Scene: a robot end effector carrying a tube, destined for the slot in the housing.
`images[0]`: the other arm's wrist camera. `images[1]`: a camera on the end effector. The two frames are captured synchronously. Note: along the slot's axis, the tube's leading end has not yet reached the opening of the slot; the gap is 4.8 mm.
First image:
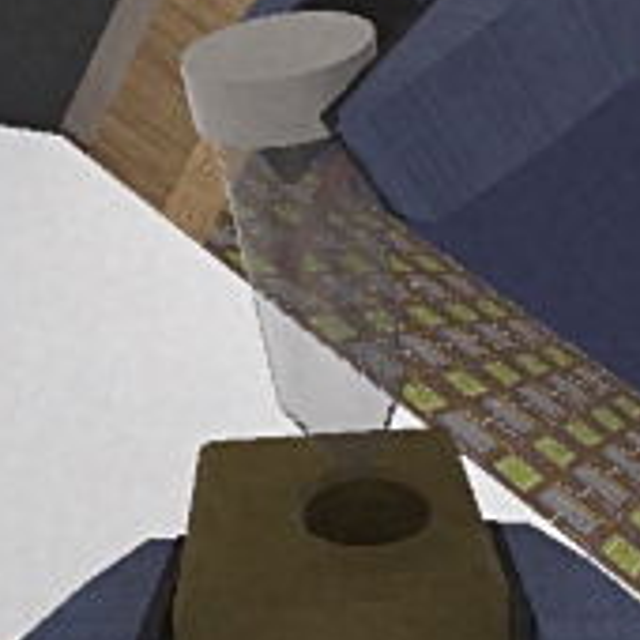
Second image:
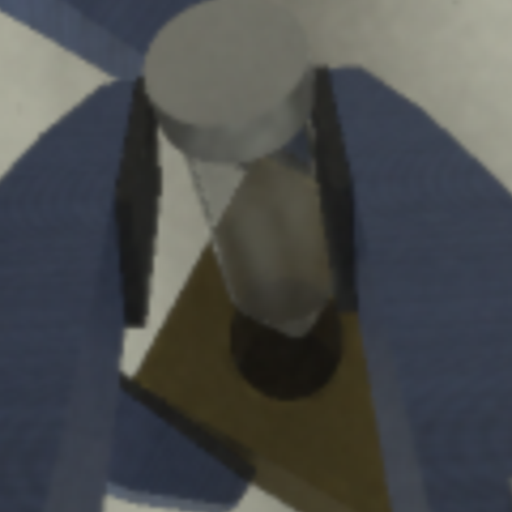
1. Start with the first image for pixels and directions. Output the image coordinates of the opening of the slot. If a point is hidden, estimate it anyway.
(366, 503)
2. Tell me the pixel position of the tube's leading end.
(357, 470)
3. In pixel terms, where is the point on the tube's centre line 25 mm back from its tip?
(331, 333)
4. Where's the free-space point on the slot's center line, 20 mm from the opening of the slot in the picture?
(362, 380)
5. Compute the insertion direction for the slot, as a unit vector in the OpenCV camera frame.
[0.02, 0.94, 0.34]
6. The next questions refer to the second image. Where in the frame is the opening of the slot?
(286, 334)
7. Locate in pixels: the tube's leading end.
(297, 323)
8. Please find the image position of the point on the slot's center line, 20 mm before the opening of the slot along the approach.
(285, 294)
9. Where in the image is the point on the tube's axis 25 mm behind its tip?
(273, 235)
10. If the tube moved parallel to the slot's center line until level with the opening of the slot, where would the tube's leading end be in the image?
(297, 332)
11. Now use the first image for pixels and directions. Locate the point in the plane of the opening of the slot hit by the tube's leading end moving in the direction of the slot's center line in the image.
(358, 498)
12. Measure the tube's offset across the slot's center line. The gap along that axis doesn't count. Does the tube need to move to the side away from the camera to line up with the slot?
No
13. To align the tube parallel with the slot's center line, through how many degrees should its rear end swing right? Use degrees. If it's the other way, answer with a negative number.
6
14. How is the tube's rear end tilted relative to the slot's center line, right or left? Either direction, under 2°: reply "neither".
left
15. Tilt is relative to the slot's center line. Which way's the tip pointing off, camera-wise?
Away from the camera.
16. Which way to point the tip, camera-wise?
Toward the camera.
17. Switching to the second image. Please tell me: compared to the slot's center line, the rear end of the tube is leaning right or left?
left
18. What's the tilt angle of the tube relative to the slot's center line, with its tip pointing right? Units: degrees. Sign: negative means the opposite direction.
8
